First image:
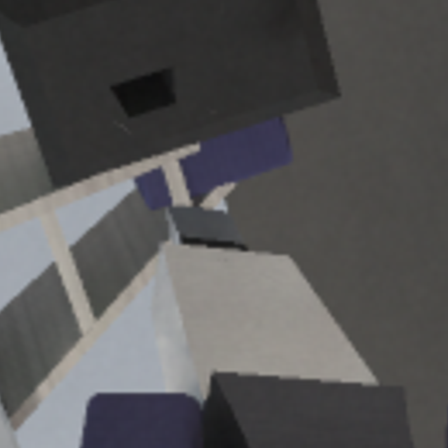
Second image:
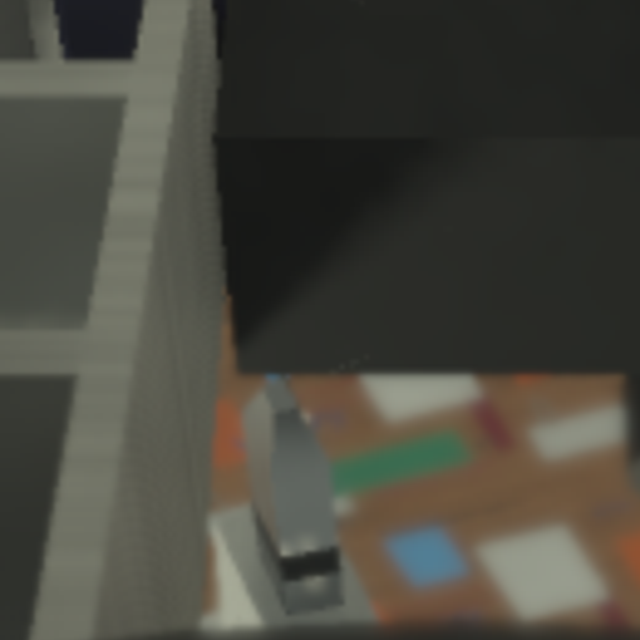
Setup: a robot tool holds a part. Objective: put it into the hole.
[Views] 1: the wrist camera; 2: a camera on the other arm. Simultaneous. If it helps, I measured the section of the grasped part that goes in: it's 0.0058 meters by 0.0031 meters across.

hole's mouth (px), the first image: [146, 93]
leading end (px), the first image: [190, 212]
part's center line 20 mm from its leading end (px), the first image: [227, 300]
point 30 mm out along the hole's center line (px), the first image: [196, 210]
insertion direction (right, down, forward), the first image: [-0.24, -0.52, 0.82]
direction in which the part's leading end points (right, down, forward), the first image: [-0.24, -0.51, 0.83]
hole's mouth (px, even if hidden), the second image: [409, 212]
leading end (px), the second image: [278, 396]
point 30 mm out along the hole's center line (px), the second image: [416, 571]
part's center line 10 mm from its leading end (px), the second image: [291, 509]
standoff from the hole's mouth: 14.2 mm
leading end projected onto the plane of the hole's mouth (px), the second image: [264, 211]
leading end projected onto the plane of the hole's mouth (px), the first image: [167, 158]
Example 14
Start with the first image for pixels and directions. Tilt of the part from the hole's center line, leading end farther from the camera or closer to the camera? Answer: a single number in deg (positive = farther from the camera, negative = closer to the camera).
+1
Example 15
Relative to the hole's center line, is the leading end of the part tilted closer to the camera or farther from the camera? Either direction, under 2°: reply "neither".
neither
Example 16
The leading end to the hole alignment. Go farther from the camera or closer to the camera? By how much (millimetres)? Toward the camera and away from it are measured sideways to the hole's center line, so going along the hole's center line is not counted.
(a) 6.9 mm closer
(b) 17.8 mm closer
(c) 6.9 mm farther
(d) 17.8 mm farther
a
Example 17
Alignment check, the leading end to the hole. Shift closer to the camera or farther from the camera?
closer
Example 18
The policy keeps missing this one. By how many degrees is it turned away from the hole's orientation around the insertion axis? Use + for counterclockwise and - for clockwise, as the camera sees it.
-26°
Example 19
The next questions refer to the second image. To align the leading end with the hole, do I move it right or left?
right
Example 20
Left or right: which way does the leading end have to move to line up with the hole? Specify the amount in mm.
6.9 mm right
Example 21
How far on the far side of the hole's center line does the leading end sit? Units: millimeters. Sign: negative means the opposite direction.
+0.6
